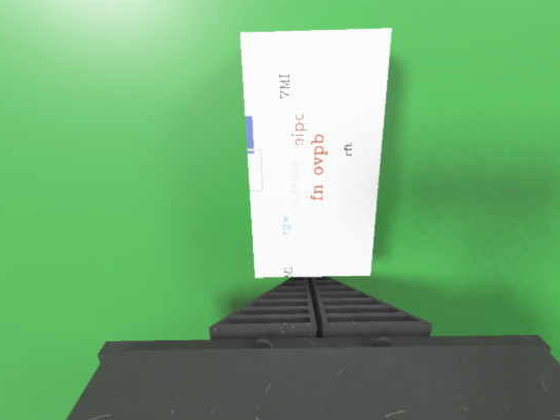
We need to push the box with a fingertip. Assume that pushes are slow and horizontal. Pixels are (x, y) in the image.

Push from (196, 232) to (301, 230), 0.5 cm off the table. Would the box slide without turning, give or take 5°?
No.
